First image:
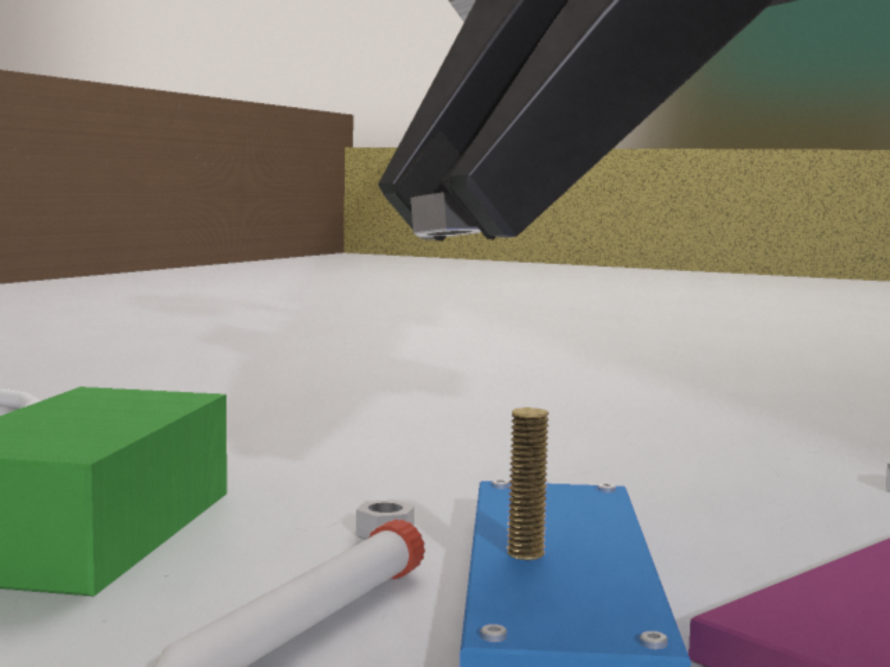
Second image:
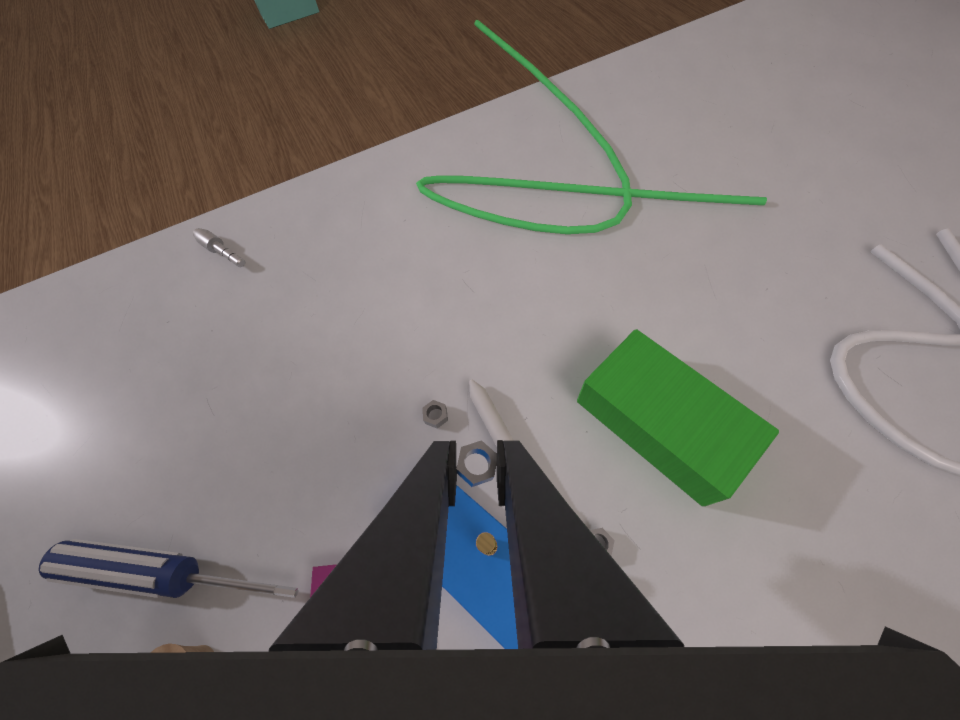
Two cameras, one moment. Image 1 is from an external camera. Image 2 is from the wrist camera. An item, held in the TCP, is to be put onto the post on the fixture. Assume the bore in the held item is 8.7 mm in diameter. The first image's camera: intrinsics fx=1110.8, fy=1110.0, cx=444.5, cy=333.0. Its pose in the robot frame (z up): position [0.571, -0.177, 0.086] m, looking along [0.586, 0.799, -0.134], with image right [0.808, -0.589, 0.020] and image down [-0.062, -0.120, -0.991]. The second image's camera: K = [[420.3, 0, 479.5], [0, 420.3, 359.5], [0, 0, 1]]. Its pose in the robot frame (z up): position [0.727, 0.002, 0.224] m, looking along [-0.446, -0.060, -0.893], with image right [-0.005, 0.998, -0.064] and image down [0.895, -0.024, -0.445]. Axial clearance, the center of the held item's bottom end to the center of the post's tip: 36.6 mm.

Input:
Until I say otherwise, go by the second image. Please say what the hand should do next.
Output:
Swing the item's back end 9 degrees left, pivoting on its leading end. Move the item 1.4 mm right and 22.6 mm down in the image. Then guide it straight on.
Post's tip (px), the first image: (530, 410)
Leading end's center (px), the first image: (449, 233)
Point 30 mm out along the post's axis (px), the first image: (534, 264)
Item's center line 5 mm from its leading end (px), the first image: (447, 206)
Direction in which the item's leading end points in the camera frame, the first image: [0.07, 1.00, 0.01]
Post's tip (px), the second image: (485, 542)
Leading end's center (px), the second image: (475, 466)
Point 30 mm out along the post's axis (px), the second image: (481, 537)
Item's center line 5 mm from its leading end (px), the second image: (477, 462)
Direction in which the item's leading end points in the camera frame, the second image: [-0.09, 0.44, 0.89]
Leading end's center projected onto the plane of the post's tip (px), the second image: (482, 484)
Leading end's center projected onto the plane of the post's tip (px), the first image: (445, 424)
